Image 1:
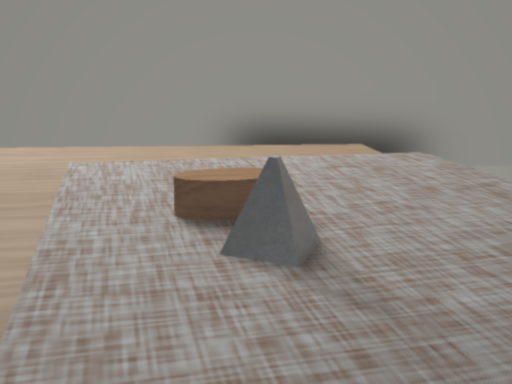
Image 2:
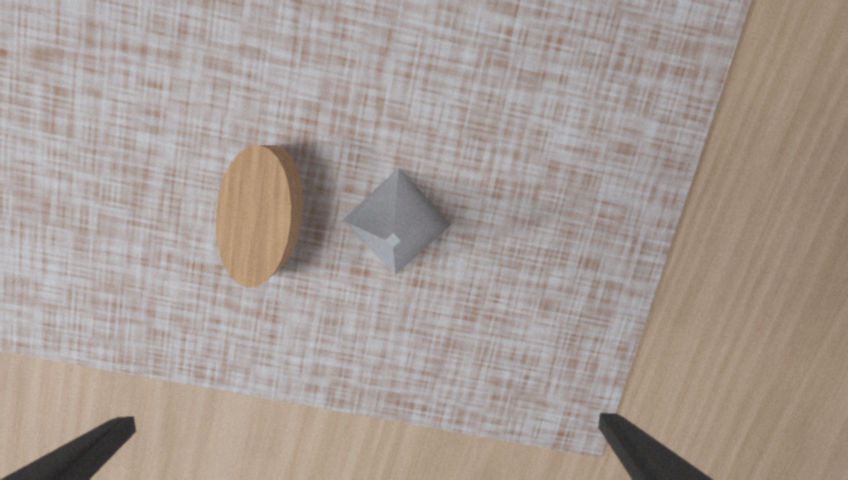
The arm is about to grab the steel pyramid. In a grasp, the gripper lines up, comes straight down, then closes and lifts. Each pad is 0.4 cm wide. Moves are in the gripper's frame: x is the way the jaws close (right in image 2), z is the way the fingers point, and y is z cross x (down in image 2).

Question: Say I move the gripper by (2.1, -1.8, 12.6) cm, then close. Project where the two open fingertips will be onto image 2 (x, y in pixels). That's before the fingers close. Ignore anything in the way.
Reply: (330, 235) and (541, 235)

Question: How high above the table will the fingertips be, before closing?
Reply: 2.9 cm

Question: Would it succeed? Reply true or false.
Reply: false
